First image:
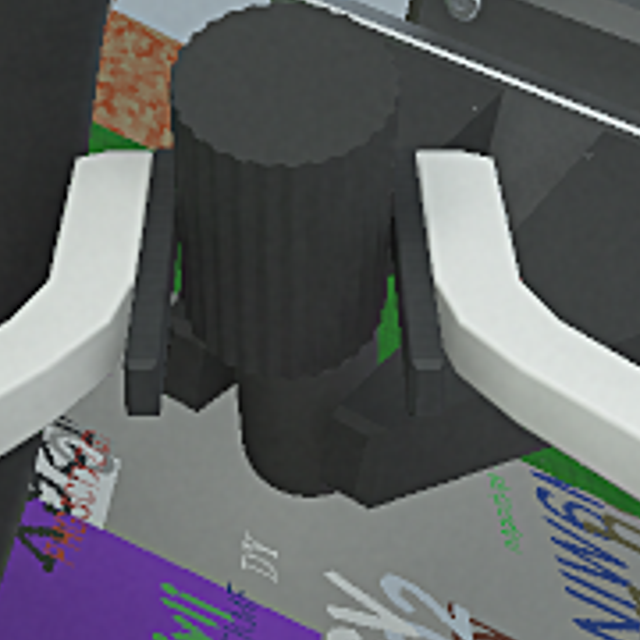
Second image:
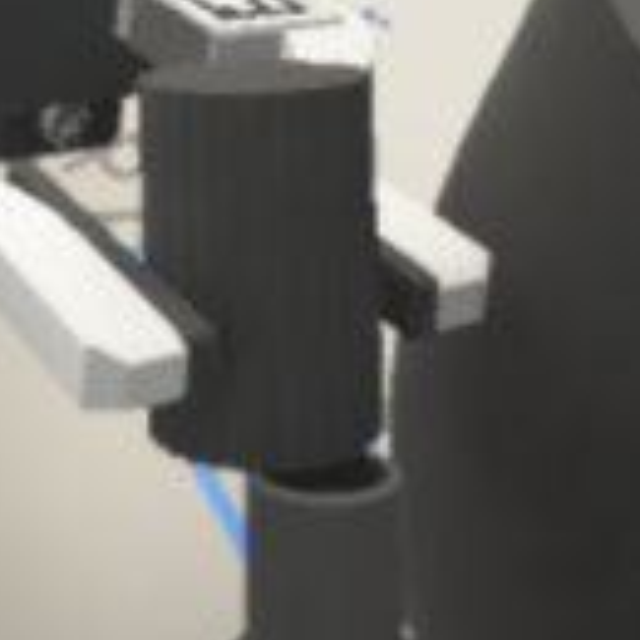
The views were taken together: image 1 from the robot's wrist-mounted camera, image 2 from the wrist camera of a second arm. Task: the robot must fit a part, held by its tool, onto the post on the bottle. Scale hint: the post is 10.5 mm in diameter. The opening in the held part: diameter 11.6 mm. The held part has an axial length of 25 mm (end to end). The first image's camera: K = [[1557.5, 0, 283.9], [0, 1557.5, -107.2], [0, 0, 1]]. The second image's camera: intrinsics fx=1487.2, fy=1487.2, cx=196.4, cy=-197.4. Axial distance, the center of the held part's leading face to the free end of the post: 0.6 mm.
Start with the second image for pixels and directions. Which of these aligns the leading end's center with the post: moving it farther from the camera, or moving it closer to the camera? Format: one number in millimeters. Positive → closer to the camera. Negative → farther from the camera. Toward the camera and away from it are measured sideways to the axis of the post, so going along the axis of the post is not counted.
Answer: +7.0
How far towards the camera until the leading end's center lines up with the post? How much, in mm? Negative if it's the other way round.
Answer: +7.0
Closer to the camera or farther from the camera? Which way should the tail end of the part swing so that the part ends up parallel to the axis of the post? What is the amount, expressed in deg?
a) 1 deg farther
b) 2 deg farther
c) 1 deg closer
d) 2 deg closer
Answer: b
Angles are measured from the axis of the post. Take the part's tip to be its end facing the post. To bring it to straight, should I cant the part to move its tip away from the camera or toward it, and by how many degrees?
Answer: Tip toward the camera, 2°
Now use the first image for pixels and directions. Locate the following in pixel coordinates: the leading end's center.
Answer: [284, 291]
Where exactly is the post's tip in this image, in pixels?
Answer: [296, 219]
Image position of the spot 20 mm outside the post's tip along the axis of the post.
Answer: [285, 55]
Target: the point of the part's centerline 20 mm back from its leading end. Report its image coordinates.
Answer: [284, 123]
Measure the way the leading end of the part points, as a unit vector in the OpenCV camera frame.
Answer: [0.00, 0.79, 0.62]
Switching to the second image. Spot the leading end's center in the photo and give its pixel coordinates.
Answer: [266, 424]
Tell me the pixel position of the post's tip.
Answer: [323, 470]
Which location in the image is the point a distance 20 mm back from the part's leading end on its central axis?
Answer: [256, 139]
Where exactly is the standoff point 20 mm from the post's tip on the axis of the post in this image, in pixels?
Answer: [321, 161]
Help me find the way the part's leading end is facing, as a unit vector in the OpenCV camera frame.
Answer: [0.03, 1.00, -0.04]
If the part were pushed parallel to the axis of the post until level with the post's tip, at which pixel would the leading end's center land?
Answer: [266, 433]
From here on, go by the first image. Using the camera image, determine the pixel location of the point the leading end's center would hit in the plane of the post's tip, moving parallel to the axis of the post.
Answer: [284, 296]
